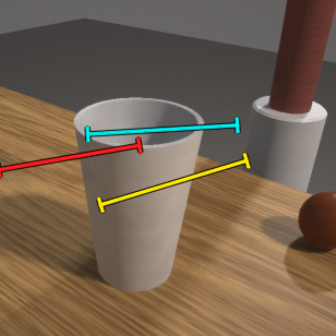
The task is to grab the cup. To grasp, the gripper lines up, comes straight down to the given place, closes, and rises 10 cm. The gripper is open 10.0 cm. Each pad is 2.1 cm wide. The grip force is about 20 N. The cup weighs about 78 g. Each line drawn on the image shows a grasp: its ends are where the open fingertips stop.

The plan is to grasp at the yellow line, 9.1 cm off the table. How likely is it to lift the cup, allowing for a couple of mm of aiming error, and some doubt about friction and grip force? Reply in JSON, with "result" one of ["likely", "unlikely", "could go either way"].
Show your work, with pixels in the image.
Open fingertips: [100, 204] and [246, 160]
Way in: clear.
The fingers overlap it by 2.3 cm from their tips.
They meet a corner or a slope.
That's too steep for friction to hold.
Answer: {"result": "unlikely"}
